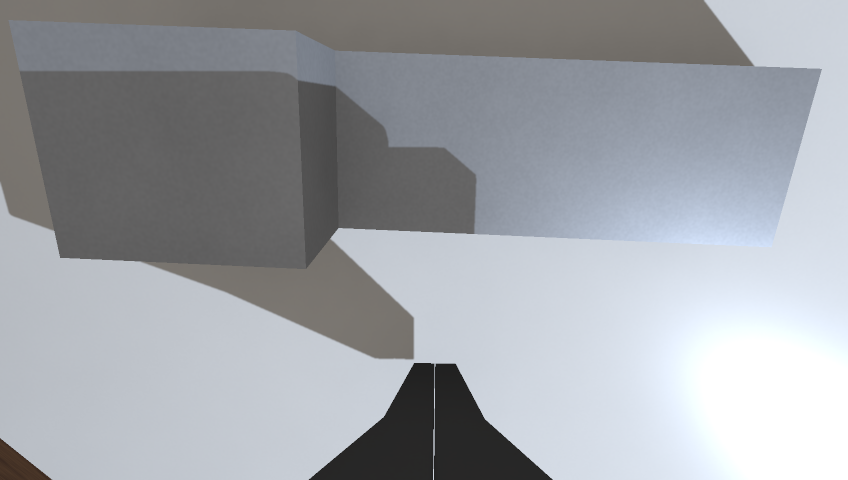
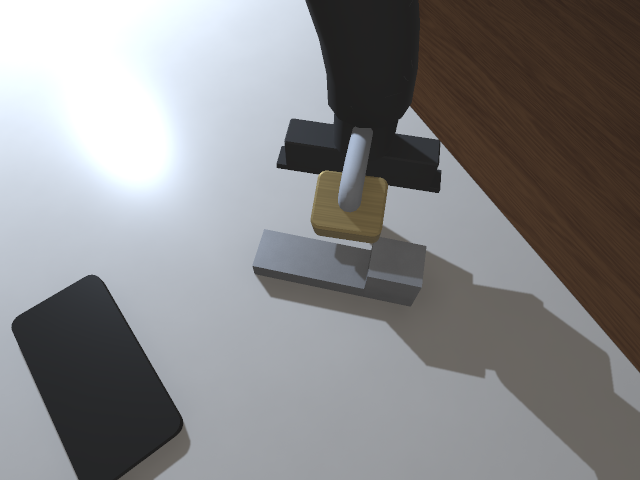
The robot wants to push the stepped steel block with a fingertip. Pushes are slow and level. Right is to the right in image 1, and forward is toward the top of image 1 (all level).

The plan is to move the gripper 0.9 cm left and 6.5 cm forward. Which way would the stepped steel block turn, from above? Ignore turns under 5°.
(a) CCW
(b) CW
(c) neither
c

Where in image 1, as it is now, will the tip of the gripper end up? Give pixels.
(395, 139)

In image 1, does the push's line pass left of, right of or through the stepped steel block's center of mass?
Through it
